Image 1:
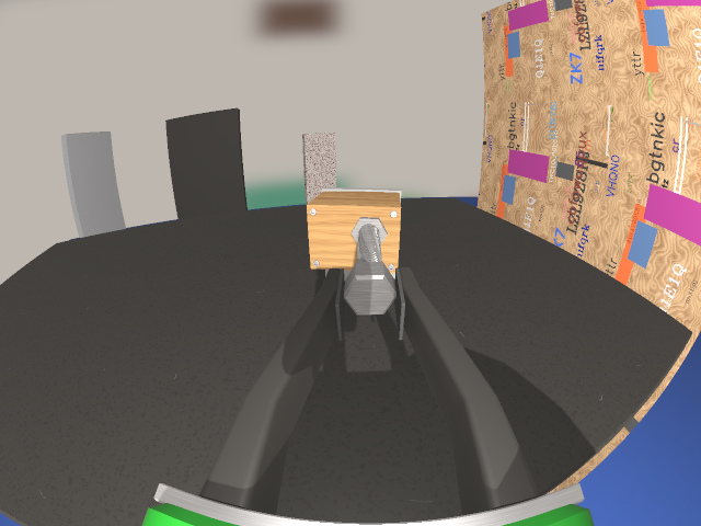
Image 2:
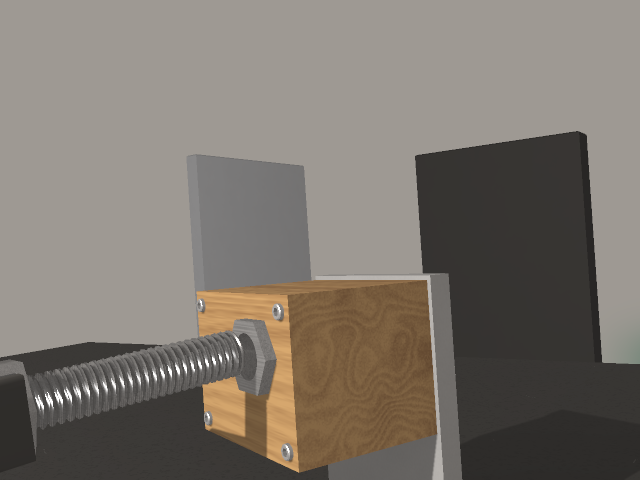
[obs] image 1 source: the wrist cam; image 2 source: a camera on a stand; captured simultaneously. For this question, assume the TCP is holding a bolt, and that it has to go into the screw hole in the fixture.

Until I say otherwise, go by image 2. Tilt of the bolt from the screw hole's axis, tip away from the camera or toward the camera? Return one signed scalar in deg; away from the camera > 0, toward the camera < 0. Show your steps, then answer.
Tip at (233, 352)
50 mm back along its center line: (86, 389)
If it were straight, that would be at (80, 376)
The difference has a component of 3.1 px toward the camera
At about 0.8 px/mm, that's 3.1 / 0.8 = 3.9 mm
Its tail end leans asin(3.9 / 50) = 4° that way, so its tip points away from the camera
Answer: 4

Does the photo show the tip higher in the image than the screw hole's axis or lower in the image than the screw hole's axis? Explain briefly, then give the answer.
Tip at (233, 352), screw hole at (245, 356)
Gap along the axis ≈ 4.6 mm
Pushed straight in, it lands at (245, 350)
Its miss has a component of 5.9 px up in the image
Scale that way ≈ 2.95 px/mm
Offset = 5.9 / 2.95 = 2.0 mm
Answer: higher

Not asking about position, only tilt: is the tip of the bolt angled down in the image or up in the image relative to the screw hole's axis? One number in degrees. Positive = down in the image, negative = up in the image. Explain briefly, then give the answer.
Tip at (233, 352)
50 mm back along its center line: (86, 389)
If it were straight, that would be at (80, 376)
The difference has a component of 13.9 px down in the image
At about 3.43 px/mm, that's 13.9 / 3.43 = 4.1 mm
Its tail end leans asin(4.1 / 50) = 5° that way, so its tip points up in the image
Answer: -5

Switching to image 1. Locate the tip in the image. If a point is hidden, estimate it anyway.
(369, 233)

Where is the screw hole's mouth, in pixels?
(369, 234)

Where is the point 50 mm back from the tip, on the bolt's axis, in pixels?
(369, 266)

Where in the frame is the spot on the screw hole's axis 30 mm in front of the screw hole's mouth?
(365, 248)

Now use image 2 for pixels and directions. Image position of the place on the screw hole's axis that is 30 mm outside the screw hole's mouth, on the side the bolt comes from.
(161, 370)

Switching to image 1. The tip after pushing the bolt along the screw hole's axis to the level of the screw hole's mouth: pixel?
(369, 231)

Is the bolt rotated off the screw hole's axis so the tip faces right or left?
left

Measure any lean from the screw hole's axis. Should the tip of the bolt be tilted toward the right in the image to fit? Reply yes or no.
yes
